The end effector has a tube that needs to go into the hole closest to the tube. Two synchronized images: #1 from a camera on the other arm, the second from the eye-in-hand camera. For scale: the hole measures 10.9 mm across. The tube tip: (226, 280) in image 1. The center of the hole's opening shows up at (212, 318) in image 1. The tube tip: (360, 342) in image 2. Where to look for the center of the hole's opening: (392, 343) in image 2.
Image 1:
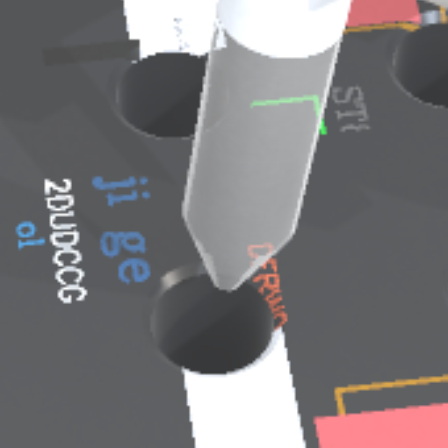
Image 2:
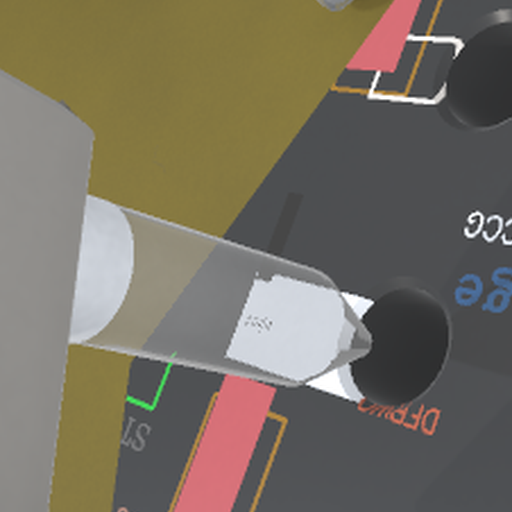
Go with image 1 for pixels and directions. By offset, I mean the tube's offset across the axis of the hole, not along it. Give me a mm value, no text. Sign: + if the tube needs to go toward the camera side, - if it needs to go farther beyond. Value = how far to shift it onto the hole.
0.8

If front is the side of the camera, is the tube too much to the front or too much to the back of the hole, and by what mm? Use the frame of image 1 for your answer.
Too much to the back, 0.8 mm.

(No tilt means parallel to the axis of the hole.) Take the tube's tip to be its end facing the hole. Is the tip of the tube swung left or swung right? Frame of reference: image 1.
It's swung left.

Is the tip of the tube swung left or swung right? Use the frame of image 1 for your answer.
It's swung left.

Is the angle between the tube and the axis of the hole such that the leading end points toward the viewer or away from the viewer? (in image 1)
toward

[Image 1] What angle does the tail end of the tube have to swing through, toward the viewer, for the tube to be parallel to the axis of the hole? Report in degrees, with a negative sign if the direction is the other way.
4.5

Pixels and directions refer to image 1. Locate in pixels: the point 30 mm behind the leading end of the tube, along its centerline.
(279, 20)

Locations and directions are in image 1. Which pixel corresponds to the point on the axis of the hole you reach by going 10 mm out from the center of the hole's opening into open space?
(215, 250)

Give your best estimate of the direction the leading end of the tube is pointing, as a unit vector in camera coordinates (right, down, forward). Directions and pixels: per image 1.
[-0.07, 0.58, 0.81]

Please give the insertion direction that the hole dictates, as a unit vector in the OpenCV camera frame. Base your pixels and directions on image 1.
[0.04, 0.52, 0.85]

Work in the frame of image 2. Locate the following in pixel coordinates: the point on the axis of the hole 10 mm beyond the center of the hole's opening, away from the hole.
(321, 309)

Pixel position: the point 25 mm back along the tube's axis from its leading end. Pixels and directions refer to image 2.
(147, 287)

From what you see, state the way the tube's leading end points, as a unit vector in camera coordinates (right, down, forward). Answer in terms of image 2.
[0.61, 0.25, 0.75]

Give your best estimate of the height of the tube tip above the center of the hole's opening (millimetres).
4.7 mm

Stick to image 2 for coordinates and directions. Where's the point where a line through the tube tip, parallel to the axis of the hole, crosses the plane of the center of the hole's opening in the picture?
(392, 357)

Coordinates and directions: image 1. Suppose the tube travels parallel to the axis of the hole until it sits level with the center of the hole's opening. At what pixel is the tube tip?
(225, 311)

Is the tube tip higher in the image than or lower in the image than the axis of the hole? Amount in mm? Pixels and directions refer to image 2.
lower, 1.1 mm

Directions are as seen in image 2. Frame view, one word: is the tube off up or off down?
down

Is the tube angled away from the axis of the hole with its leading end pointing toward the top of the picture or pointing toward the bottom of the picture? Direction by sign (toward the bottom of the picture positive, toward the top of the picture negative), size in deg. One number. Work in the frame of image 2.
-6.2

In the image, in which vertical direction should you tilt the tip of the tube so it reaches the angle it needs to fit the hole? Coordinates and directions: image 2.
Down

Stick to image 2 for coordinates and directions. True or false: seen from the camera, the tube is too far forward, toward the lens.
True

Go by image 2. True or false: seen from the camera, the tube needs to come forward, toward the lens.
False
